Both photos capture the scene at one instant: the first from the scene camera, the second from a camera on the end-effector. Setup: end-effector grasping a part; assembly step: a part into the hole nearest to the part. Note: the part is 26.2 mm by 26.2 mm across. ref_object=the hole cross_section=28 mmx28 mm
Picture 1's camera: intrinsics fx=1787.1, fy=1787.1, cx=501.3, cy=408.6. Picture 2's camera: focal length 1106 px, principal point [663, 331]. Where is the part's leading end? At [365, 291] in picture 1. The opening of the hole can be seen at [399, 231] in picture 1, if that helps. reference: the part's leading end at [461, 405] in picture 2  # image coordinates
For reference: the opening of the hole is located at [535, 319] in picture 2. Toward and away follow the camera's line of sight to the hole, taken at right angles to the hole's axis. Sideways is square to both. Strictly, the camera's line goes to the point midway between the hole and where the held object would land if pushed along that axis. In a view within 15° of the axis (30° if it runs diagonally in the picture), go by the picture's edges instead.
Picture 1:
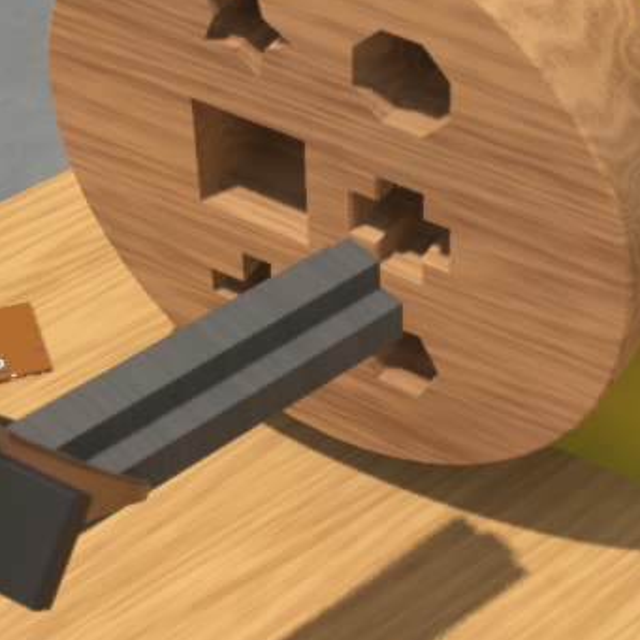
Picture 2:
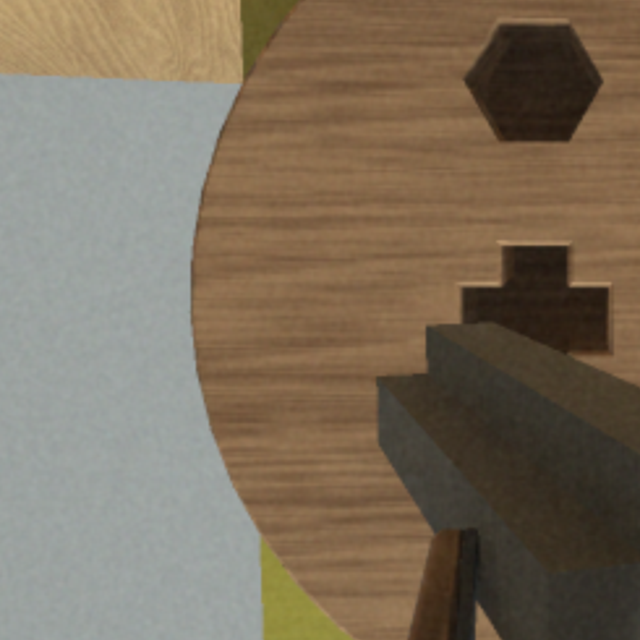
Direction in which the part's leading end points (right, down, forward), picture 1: [0.72, -0.48, 0.51]
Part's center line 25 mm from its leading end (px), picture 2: [496, 435]
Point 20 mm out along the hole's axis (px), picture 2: [529, 331]
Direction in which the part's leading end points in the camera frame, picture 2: [-0.36, -0.11, 0.93]
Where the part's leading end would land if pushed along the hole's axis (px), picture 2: [481, 374]
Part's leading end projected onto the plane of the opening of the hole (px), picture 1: [435, 213]
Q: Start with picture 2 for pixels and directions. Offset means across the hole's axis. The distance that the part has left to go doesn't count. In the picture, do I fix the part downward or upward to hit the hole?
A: Fix it upward in the picture.
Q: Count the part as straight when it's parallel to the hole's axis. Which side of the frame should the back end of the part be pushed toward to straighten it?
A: Left
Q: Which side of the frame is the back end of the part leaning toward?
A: Right
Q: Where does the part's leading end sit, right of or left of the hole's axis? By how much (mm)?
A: Left, 10.3 mm
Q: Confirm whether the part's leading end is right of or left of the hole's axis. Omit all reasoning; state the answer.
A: Left
